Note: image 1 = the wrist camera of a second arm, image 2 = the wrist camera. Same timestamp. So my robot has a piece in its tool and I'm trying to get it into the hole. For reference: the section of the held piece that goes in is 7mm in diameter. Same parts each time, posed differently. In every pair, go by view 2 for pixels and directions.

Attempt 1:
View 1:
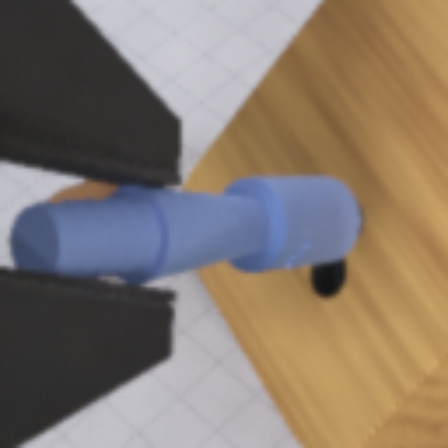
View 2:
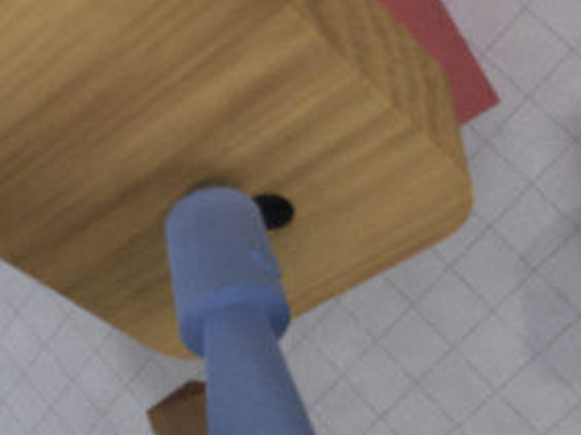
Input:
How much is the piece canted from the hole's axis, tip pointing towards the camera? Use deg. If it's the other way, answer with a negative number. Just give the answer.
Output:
-5

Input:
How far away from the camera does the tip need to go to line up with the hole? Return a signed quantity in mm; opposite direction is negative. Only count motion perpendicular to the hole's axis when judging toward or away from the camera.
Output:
4.2

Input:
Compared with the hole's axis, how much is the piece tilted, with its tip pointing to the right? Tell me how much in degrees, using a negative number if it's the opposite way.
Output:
-11

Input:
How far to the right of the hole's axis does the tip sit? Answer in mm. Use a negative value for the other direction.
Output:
-8.0

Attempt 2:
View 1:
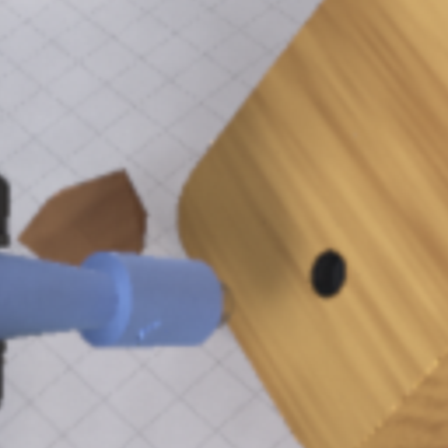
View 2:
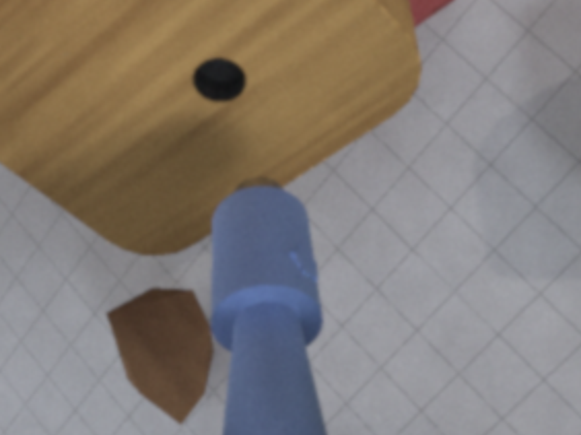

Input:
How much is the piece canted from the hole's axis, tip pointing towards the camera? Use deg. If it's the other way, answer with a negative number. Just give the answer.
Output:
-1

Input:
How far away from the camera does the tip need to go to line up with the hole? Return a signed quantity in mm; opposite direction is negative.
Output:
-7.4

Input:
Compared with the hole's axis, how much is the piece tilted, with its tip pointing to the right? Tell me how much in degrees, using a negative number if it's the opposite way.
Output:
-3

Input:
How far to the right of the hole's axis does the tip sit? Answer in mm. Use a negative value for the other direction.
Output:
6.1

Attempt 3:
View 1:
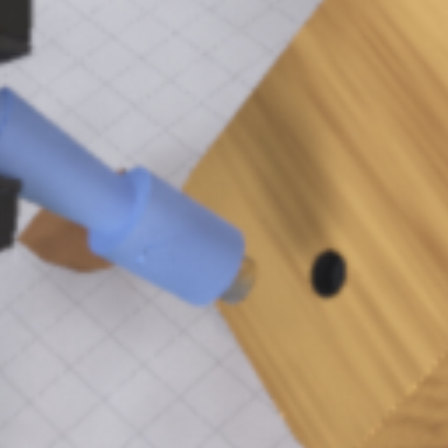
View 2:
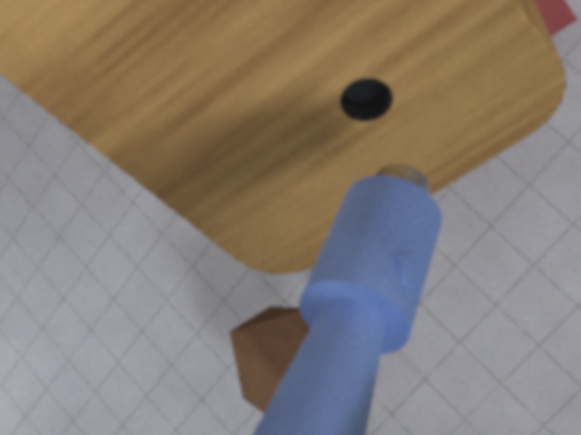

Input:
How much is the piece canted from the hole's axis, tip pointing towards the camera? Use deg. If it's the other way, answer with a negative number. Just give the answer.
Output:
3

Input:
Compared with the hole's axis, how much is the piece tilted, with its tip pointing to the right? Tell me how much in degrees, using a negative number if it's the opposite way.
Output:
21

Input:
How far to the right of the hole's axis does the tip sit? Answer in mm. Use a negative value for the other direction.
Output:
3.0

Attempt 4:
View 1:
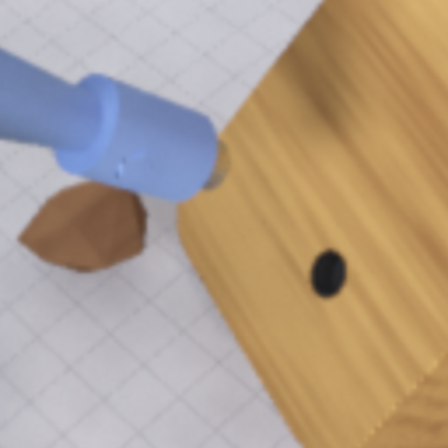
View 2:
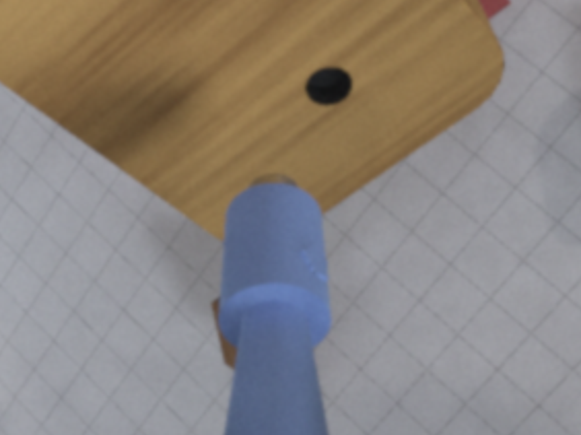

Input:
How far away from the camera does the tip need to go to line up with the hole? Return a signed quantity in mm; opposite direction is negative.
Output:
5.6

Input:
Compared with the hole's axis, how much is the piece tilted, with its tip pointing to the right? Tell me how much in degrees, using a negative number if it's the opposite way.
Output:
5

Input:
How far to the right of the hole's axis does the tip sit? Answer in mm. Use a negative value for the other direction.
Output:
-10.4

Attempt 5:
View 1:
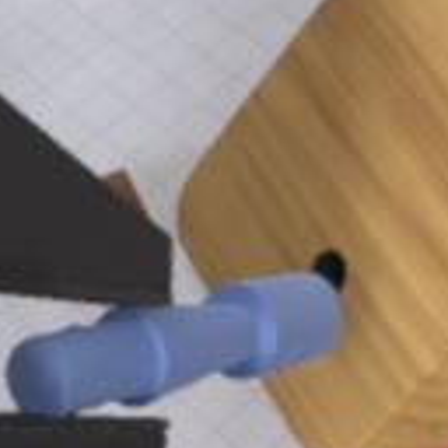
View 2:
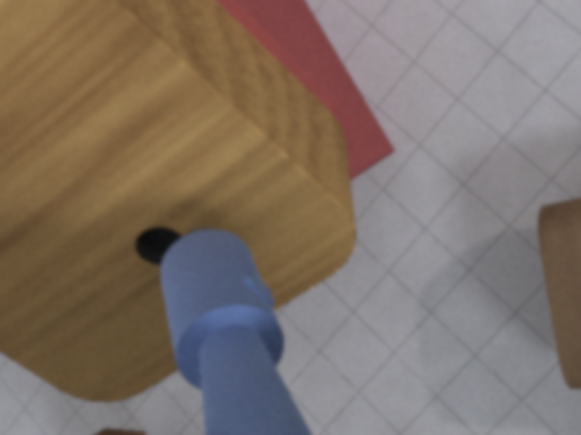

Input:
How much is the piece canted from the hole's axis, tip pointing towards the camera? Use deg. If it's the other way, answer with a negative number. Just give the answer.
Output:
-11

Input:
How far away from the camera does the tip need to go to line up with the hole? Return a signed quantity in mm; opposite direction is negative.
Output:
4.8

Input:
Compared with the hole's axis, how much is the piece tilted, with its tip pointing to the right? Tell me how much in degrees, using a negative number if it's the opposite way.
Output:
-11

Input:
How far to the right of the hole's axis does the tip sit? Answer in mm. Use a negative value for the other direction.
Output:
5.5
